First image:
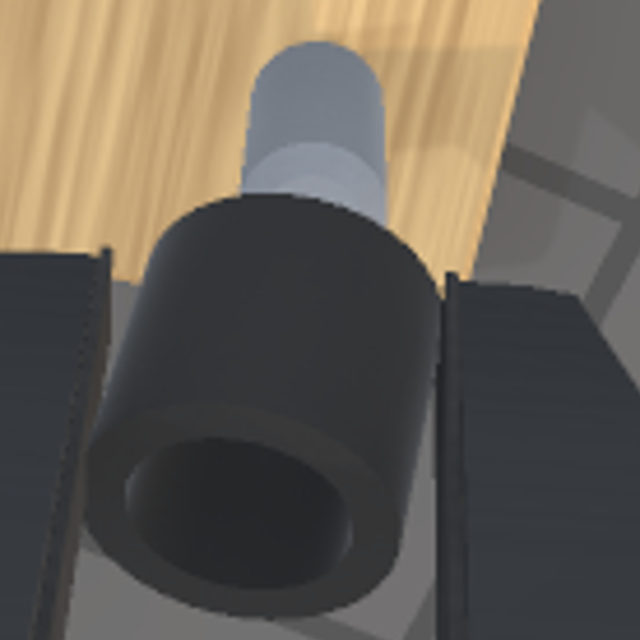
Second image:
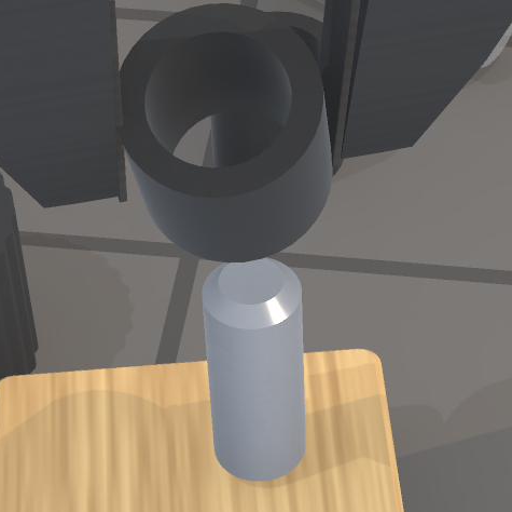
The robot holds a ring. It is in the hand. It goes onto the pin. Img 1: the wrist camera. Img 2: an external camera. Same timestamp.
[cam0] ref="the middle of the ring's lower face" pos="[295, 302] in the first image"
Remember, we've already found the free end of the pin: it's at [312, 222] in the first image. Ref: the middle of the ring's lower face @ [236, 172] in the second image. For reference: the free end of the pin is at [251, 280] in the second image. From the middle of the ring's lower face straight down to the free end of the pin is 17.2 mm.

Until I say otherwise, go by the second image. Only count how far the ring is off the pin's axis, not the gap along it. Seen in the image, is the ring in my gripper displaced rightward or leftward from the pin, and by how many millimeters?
Leftward, 1.0 mm
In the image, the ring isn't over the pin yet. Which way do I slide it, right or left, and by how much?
Right, 1.0 mm
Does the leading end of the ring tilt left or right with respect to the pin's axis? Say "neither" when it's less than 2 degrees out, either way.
Right
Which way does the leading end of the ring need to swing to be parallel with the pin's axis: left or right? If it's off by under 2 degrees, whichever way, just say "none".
Left
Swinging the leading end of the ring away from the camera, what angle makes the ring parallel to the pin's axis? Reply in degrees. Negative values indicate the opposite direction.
-25
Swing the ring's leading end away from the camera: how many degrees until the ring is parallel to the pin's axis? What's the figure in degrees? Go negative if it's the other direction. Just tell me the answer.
-25
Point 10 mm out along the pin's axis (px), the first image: [310, 269]
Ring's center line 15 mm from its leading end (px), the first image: [252, 461]
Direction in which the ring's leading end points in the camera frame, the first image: [0.12, -0.67, 0.73]
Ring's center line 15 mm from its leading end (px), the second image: [222, 117]
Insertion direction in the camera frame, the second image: [0.00, 0.68, 0.73]
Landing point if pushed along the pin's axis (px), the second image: [242, 280]
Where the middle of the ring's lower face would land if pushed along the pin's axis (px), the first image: [299, 218]
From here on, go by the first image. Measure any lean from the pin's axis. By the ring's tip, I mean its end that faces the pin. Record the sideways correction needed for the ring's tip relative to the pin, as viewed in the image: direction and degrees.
Left, 8°
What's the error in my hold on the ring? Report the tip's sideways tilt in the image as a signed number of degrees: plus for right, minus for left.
8°
